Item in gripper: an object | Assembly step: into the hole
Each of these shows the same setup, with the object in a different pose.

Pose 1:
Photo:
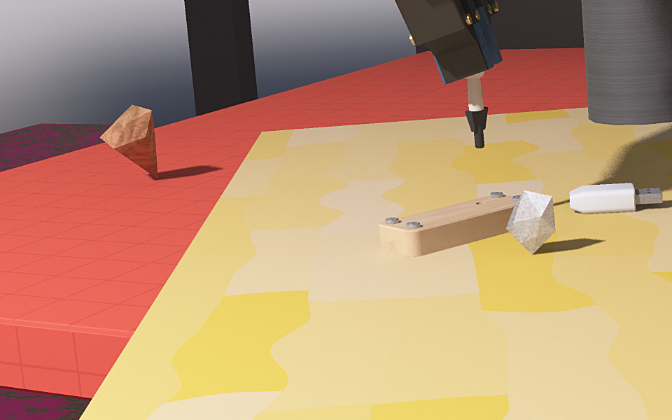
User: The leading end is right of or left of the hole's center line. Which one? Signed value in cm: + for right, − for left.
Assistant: 0.12
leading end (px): [479, 147]
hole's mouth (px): [480, 203]
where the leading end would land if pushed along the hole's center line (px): [483, 200]
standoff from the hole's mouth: 2.37 cm

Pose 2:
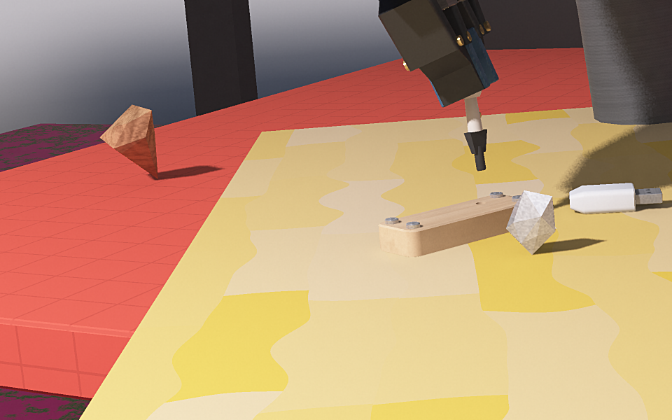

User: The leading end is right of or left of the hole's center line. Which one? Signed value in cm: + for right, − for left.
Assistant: 0.12
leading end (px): [481, 170]
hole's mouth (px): [480, 203]
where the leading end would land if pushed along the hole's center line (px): [483, 203]
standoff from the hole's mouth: 1.48 cm

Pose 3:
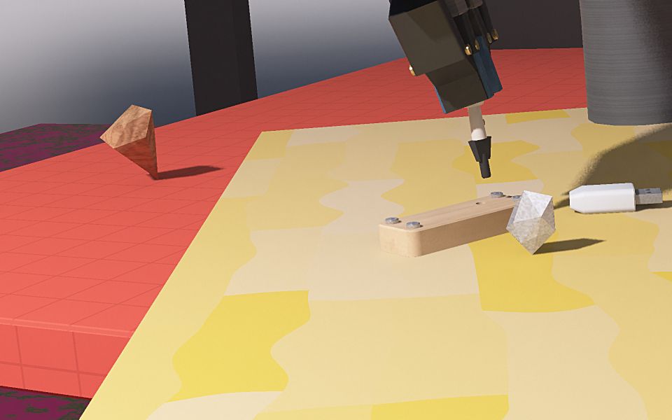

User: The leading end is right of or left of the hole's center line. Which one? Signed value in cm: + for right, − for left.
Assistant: 0.32
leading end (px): [486, 177]
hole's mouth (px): [480, 203]
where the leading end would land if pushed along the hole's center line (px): [488, 202]
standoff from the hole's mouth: 1.14 cm

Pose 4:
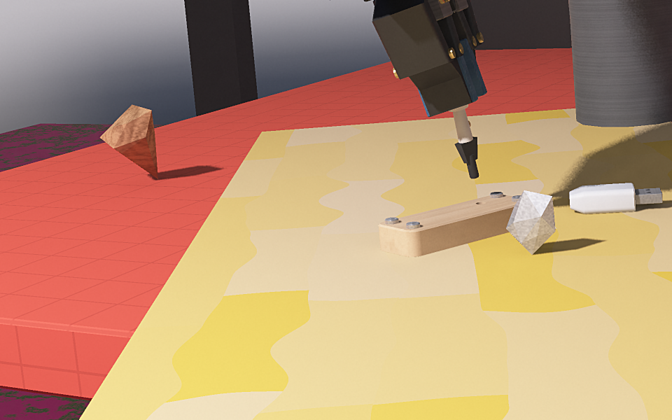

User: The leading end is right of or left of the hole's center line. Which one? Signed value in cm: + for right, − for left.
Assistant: -0.20
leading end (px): [474, 177]
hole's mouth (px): [480, 203]
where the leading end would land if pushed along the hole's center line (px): [476, 202]
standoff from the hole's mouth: 1.11 cm

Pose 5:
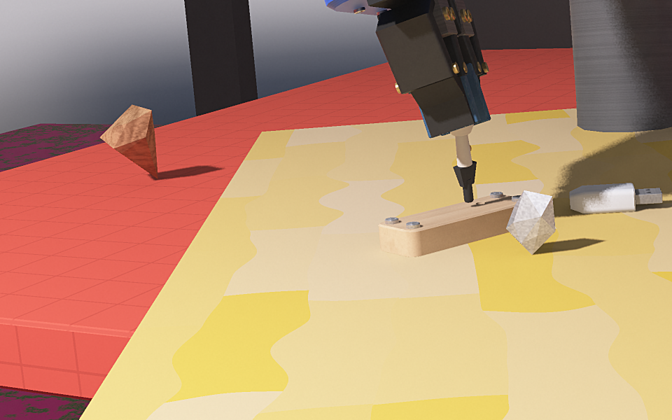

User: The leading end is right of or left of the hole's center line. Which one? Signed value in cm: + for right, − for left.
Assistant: -0.51
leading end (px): [469, 201]
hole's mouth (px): [480, 203]
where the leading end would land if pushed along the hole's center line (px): [469, 207]
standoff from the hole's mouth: 0.27 cm

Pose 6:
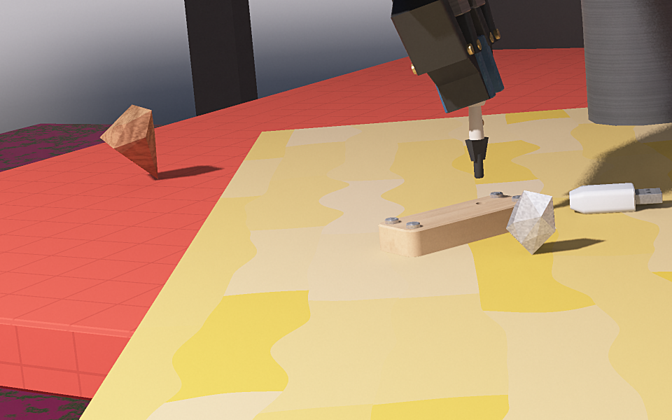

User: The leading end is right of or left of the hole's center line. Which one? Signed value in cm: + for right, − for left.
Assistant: 0.00
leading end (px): [479, 177]
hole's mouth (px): [480, 203]
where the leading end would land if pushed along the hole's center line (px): [480, 203]
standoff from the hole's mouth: 1.15 cm

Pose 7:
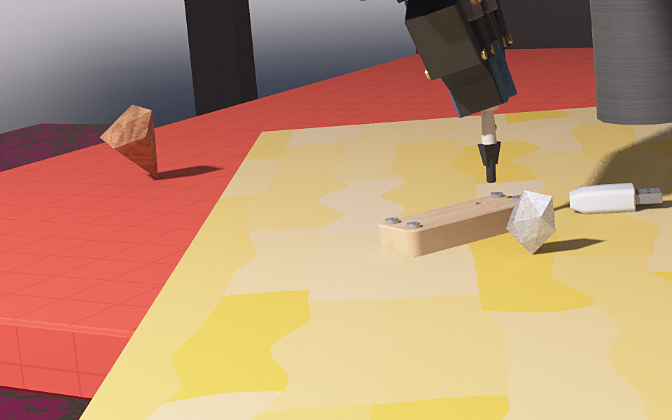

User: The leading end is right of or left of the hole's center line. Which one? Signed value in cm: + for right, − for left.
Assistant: 0.52
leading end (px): [491, 182]
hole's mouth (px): [480, 203]
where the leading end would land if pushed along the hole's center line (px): [492, 201]
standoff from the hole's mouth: 0.89 cm

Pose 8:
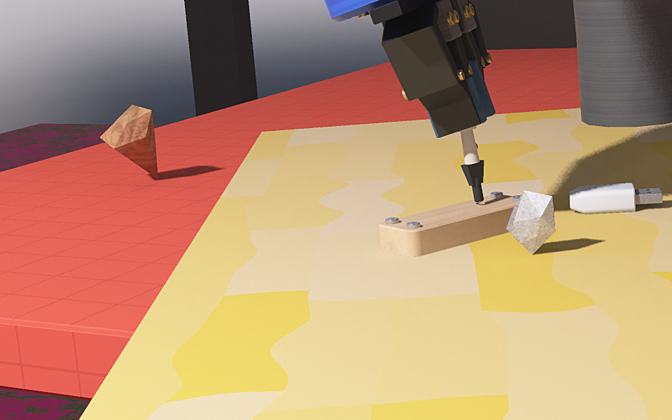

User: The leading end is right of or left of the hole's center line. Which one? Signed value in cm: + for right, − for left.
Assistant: -0.06
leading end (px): [479, 201]
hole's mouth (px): [480, 203]
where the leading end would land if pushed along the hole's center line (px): [479, 205]
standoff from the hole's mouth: 0.17 cm
